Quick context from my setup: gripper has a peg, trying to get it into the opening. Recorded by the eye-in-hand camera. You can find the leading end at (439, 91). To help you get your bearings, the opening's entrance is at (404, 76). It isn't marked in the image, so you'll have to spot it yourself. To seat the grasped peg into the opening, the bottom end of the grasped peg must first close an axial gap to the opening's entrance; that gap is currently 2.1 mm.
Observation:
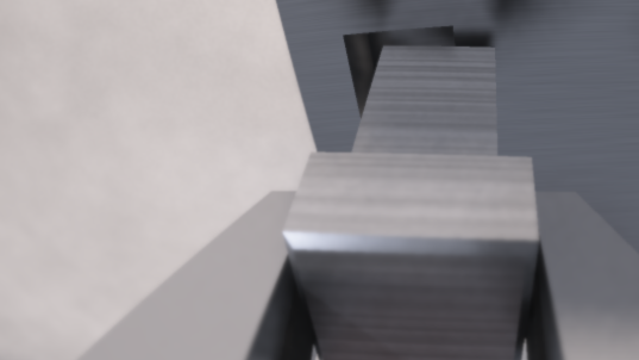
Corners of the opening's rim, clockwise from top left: (342, 35), (453, 25), (462, 116), (361, 123)
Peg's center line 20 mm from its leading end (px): (429, 176)
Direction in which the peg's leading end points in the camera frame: [0.02, -0.66, 0.75]
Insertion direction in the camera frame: [0.00, -0.69, 0.72]
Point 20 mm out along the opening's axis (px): (391, 162)
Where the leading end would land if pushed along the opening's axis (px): (440, 83)

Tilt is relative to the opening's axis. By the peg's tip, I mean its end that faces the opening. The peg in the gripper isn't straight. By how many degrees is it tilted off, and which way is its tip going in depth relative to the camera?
2°, tip away from the camera

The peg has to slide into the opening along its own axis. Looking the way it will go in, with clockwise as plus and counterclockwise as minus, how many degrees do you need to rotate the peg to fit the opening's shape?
-5°

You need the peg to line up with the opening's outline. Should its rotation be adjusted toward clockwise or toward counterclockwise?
It should be adjusted toward counterclockwise.

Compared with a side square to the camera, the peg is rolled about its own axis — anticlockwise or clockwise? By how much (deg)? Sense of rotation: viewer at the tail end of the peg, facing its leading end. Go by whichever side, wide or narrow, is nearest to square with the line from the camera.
7 degrees anticlockwise

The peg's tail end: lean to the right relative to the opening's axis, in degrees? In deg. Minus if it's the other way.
-2

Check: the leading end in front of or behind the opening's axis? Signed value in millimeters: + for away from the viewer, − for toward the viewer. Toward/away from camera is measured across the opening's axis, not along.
0.5
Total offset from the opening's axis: 5.5 mm
